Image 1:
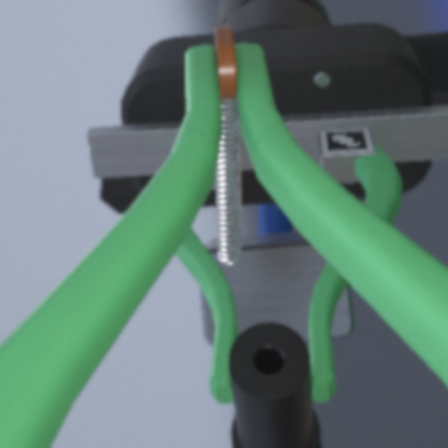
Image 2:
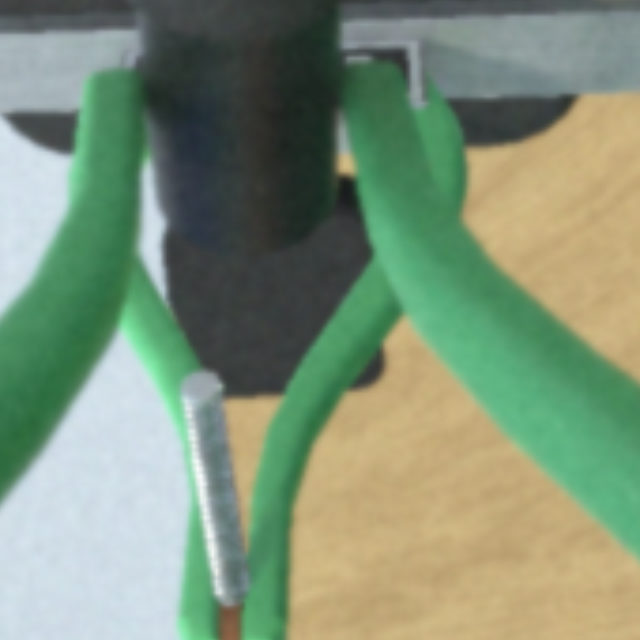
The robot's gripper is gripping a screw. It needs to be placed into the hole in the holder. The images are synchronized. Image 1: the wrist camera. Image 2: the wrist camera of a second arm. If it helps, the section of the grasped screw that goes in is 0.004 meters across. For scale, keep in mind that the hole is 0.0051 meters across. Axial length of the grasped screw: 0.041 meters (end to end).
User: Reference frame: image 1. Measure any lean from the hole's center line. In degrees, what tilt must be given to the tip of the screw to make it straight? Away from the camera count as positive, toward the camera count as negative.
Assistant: +7°

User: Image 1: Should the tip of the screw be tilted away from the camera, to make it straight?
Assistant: Yes

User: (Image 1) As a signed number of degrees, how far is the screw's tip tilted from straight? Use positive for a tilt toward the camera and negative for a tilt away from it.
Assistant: +7°

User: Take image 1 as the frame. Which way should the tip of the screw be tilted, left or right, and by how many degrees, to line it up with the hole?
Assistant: Right, 4 degrees

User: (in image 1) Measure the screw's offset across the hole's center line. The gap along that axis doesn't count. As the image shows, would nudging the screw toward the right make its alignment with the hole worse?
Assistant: No

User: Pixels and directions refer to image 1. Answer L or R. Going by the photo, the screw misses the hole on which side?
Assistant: L

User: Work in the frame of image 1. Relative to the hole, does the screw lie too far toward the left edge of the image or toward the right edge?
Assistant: It lies too far toward the left edge.
